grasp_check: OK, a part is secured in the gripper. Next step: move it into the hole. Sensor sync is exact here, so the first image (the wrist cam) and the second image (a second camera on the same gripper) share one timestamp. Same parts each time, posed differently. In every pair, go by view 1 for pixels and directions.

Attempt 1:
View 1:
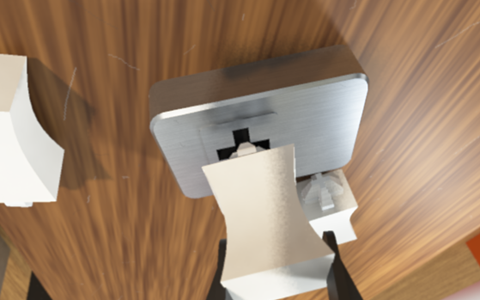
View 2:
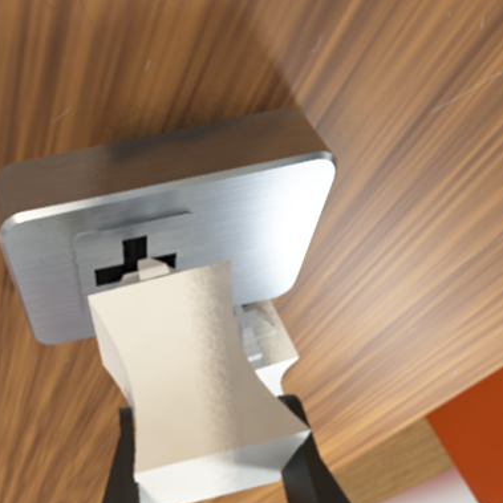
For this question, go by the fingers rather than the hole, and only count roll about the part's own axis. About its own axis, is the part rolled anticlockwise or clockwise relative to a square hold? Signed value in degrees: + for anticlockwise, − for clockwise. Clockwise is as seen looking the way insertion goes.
2.5
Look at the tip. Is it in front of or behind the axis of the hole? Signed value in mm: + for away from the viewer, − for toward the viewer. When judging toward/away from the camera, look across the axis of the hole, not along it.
-9
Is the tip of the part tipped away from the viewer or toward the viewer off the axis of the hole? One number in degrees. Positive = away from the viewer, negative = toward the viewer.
-1.3
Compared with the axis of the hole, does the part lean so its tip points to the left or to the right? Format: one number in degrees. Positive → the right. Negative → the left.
-0.7
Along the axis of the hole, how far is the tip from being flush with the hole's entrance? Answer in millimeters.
11 mm

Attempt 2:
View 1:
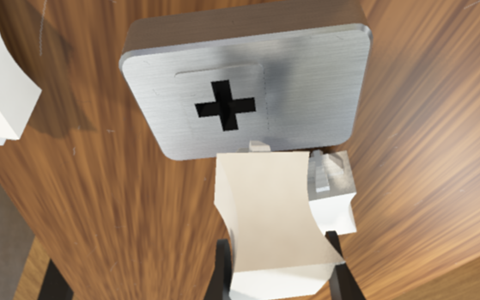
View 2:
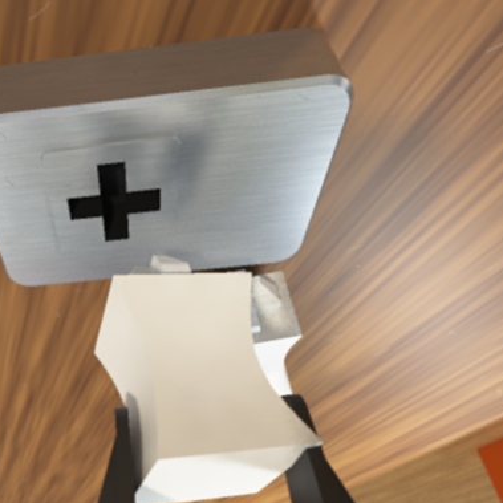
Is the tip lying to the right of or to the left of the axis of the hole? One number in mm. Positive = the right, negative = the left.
13
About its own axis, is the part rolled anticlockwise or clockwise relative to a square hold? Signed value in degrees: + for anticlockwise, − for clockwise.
-13.8
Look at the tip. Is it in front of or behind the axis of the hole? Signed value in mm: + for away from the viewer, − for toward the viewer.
12
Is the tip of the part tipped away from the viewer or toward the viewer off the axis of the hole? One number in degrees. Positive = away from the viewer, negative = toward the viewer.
-0.8
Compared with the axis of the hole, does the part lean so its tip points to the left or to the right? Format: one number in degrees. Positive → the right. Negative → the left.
-7.4
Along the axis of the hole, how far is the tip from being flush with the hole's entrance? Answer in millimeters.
17 mm

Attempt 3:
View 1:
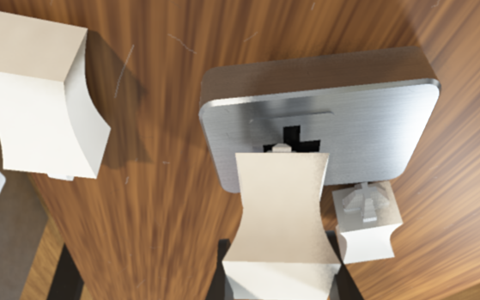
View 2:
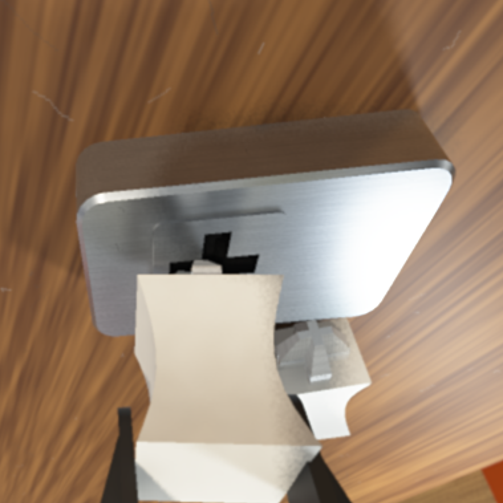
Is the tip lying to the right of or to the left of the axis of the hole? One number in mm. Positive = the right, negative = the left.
-6
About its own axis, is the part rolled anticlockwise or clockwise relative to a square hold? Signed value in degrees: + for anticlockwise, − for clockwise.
-2.8
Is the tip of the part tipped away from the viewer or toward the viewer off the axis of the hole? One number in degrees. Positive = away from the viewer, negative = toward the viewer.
2.6
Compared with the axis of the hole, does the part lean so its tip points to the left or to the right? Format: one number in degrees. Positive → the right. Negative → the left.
4.5
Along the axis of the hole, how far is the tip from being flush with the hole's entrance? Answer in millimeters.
3 mm
